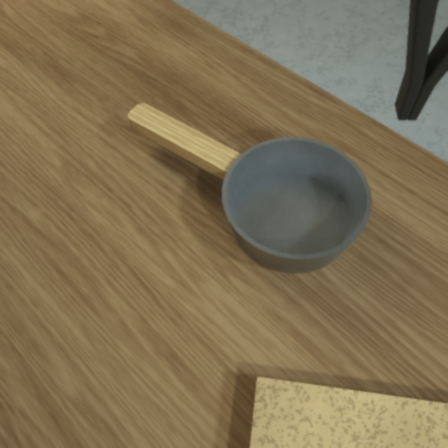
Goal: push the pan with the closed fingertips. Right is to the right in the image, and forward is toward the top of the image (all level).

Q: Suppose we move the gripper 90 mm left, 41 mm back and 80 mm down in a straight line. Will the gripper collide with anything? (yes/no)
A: no
